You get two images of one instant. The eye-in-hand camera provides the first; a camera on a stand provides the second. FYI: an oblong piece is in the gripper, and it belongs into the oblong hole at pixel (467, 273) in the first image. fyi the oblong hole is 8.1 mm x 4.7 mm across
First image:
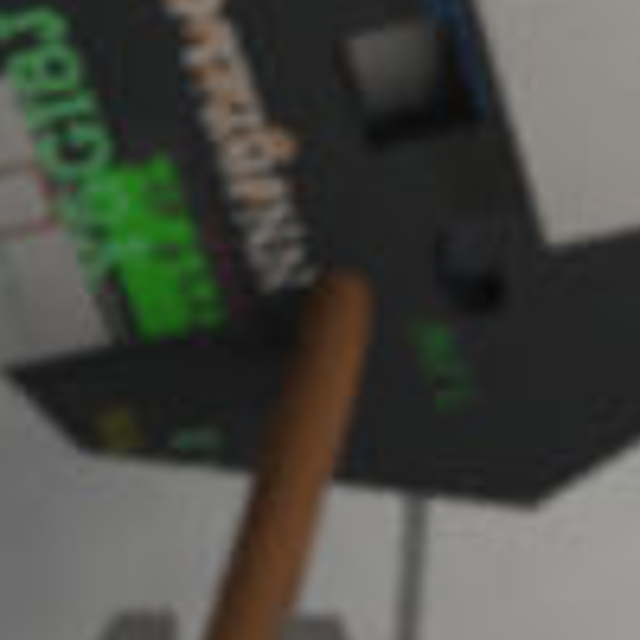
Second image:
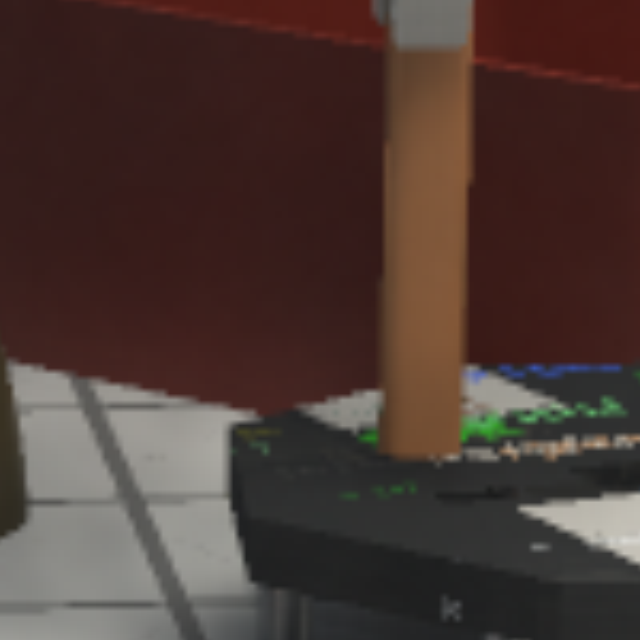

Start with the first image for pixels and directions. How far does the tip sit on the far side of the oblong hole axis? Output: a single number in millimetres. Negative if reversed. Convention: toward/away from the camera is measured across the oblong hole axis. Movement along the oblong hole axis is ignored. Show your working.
The first image: tip at (338, 316), oblong hole at (467, 273)
The second image: tip at (420, 452), oblong hole at (474, 493)
Let g be the gap along the axis, d the offset away from the first image's camera, and s the offset to the right in the first image
s ≈ -9.5 mm
In the first image it looks 3.6 mm out along the axis: 0.52 g + 0.85 d + 0.05 s = 3.6
In the second image it looks 3.7 mm out along the axis: 0.97 g - 0.03 d - 0.23 s = 3.7
Solving: g = 1.7 mm, d = 3.8 mm
Final answer: +3.8
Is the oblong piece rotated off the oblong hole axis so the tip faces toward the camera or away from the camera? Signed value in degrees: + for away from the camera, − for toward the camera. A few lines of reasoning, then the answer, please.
Tip at (338, 316)
30 mm back along its center line: (270, 557)
If it were straight, that would be at (306, 572)
The difference has a component of 11.0 px toward the camera
At about 12.84 px/mm, that's 11.0 / 12.84 = 0.9 mm
Its back end leans asin(0.9 / 30) = 2° that way, so its tip points away from the camera
Final answer: +2
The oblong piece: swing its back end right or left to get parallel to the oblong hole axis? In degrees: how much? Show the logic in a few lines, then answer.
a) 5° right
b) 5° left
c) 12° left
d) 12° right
Tip at (338, 316)
30 mm back along its center line: (270, 557)
If it were straight, that would be at (306, 572)
The difference has a component of 37.2 px left
At about 15.79 px/mm, that's 37.2 / 15.79 = 2.4 mm
Its back end leans asin(2.4 / 30) = 5° that way, so its tip points right
Final answer: a
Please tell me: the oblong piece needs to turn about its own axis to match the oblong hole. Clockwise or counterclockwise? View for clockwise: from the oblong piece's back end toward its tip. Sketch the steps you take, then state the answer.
Across its tip, its midline runs from (310, 313) to (366, 318)
Matched to the oblong hole, that would run from (312, 321) to (365, 311)
So it's rolled about 17° clockwise
Final answer: Counterclockwise
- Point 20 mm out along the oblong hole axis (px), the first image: (463, 428)
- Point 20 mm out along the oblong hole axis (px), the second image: (476, 276)
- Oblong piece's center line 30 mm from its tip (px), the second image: (428, 127)
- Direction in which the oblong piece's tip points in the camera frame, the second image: [-0.03, 0.98, 0.18]
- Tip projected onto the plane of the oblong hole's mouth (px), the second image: (419, 470)
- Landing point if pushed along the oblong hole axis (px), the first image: (340, 304)
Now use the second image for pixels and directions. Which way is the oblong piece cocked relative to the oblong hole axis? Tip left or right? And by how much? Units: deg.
Left, 1°
